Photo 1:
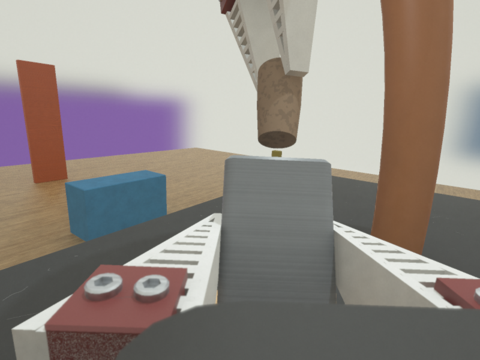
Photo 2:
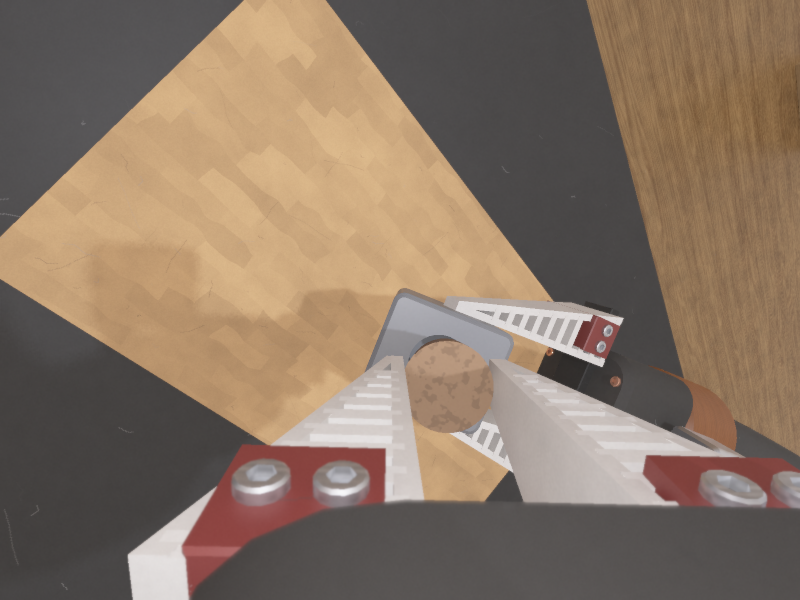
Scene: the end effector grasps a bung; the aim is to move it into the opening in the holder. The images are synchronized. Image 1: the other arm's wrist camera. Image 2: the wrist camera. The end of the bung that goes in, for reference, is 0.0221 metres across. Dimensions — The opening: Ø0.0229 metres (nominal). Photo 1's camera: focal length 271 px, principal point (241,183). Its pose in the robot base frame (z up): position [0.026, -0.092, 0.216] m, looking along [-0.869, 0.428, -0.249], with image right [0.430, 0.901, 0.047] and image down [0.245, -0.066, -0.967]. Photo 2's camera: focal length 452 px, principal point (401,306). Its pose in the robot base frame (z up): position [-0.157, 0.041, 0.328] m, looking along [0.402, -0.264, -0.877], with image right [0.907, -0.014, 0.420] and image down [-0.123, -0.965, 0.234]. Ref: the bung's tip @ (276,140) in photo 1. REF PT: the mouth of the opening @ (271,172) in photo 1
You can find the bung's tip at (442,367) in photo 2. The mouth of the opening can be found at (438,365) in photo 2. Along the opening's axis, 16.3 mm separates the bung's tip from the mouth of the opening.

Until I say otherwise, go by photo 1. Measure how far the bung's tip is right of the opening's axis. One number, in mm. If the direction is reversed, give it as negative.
+2.4

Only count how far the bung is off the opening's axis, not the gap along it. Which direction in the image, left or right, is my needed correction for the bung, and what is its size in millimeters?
Left, 2.4 mm

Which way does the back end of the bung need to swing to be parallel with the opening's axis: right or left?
Left

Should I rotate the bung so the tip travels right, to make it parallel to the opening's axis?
Yes

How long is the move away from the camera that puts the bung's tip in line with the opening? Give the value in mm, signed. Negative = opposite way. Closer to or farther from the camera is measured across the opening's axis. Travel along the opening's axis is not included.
-1.1

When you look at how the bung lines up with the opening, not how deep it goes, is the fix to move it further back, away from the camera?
No

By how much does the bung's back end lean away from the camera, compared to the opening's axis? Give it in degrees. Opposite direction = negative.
+5

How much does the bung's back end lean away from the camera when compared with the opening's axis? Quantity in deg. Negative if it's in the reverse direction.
+5
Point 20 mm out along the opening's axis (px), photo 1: (272,132)
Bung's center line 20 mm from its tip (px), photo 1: (278,104)
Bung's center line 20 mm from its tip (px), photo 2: (444,376)
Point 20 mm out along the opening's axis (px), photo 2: (442,377)
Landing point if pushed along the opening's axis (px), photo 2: (439,358)
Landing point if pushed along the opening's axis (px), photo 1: (276,173)

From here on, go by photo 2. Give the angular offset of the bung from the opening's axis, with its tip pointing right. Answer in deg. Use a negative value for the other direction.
+3

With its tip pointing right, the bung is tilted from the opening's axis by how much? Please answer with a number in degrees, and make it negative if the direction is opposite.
+3
